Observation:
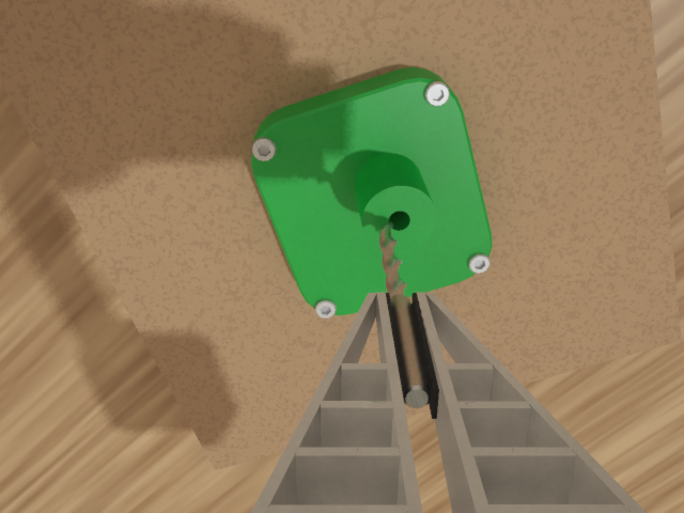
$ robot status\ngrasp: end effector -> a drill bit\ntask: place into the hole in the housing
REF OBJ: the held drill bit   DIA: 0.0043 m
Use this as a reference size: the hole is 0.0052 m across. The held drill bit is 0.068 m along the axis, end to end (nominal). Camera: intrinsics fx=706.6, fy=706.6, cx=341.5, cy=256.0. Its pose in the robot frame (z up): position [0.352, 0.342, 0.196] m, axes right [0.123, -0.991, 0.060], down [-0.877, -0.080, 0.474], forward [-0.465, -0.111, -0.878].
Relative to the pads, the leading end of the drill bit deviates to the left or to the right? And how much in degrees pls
0°
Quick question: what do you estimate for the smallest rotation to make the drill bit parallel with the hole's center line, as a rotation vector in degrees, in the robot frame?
[3, -4, 0]
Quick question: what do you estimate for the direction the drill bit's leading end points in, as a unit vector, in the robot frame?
[-0.07, -0.06, -1.00]
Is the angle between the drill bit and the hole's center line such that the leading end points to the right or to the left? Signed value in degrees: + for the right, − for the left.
2
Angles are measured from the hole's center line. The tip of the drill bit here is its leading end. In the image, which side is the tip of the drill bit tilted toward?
Right
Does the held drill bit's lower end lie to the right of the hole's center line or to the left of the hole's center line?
left
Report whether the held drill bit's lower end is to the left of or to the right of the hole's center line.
left
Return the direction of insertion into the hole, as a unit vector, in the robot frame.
[0.00, 0.00, -1.00]
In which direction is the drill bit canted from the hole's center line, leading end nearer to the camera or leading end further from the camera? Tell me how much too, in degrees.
further, 5°
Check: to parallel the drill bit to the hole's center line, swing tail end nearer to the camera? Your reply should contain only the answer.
no
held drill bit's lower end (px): x=386, y=229
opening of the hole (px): x=399, y=220
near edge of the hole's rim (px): x=396, y=211
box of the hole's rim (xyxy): [388, 210, 410, 230]
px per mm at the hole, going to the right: 4.2
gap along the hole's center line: 2.3 mm
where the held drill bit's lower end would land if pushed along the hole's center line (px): x=384, y=224
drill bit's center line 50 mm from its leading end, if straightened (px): x=418, y=354
